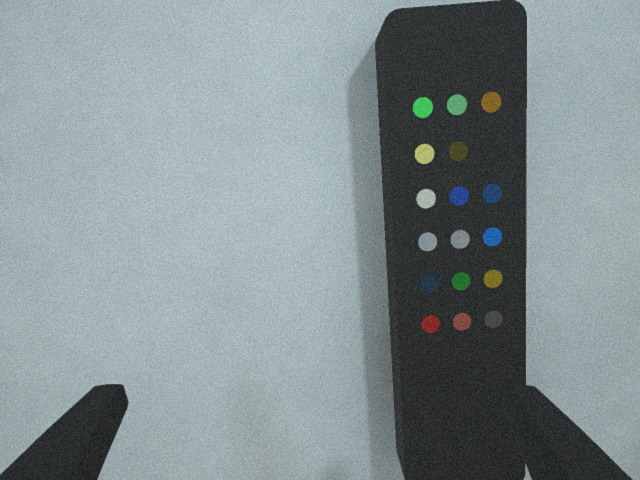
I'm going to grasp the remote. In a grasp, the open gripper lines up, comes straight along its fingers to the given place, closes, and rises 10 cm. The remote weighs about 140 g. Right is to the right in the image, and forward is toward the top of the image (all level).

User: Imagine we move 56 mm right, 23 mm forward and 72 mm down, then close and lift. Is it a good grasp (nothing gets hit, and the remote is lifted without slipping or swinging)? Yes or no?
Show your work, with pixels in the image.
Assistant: Open fingertips: (335, 250) and (567, 251)
Their height above the table: 3 mm
Way in: clear.
The fingers overlap it by 20 mm from their tips.
Width at the pads: 50 mm
Once gripped, the pads press on it about 5° from head-on.
Weight: about 140 g
Center of mass: (452, 264)
The pads can hold that.
Answer: Yes

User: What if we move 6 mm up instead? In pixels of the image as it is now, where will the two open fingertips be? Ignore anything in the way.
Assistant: (114, 408) and (515, 408)

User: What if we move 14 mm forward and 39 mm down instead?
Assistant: (174, 295) and (456, 296)
